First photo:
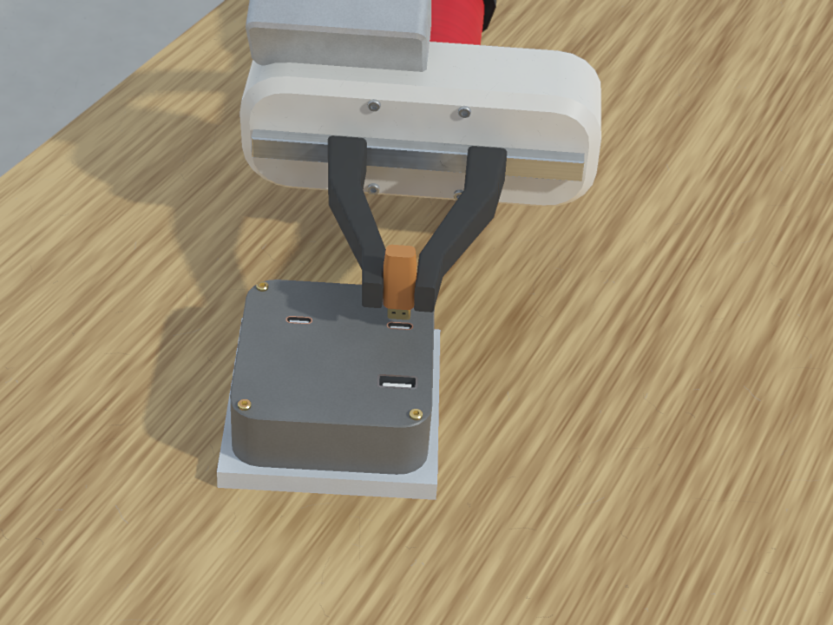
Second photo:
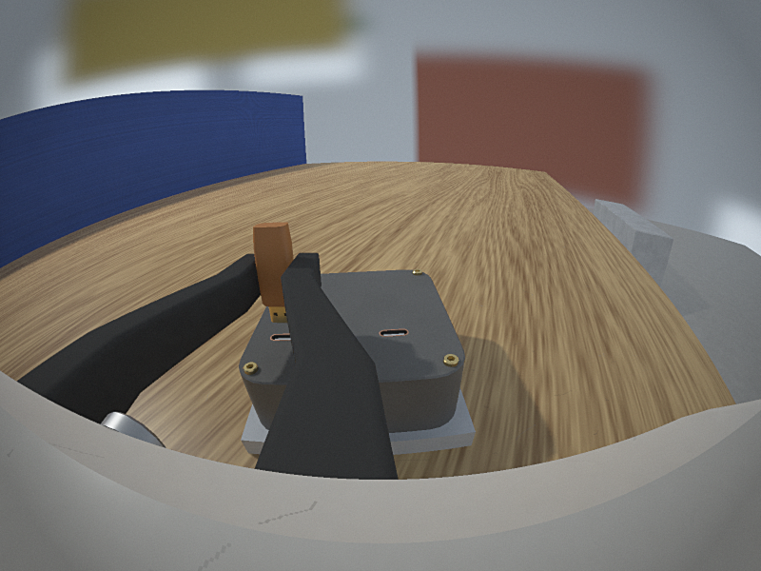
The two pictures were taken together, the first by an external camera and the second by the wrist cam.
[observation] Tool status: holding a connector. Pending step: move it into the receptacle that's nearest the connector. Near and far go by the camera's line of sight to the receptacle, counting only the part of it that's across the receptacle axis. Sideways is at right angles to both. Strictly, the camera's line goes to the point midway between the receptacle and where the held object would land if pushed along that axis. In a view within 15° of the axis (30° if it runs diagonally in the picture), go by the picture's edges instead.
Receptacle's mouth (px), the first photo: (400, 325)
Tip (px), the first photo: (398, 317)
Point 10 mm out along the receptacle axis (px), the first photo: (401, 304)
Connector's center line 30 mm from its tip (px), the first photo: (400, 254)
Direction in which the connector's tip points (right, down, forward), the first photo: [-0.03, 0.72, 0.70]
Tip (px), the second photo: (283, 321)
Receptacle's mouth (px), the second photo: (283, 337)
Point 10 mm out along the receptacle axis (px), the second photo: (277, 311)
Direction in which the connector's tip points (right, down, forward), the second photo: [0.00, 0.92, 0.38]
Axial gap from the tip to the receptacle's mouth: 0.5 cm
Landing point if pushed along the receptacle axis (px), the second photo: (286, 334)
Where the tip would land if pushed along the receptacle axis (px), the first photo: (398, 328)
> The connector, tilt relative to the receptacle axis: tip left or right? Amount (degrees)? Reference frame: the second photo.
Left, 2°
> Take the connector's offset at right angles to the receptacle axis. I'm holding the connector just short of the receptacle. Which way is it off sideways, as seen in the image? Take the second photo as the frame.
Right.
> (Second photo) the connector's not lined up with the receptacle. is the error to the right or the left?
to the right
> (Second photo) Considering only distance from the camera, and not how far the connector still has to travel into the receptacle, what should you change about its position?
Move it closer to the camera
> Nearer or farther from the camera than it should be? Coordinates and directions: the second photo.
farther
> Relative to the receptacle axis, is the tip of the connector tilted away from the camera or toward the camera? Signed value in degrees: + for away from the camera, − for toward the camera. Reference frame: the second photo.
-2
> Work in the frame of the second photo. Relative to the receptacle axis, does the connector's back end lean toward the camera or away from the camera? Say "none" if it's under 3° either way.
none
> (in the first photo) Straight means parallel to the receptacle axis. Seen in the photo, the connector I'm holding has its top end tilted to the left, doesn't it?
Yes
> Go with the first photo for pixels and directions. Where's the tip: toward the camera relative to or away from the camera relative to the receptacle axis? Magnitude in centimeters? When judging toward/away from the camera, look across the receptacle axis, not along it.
Toward, 0.1 cm
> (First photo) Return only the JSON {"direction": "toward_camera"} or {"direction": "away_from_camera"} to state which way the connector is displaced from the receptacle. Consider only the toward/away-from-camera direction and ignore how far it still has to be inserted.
{"direction": "toward_camera"}
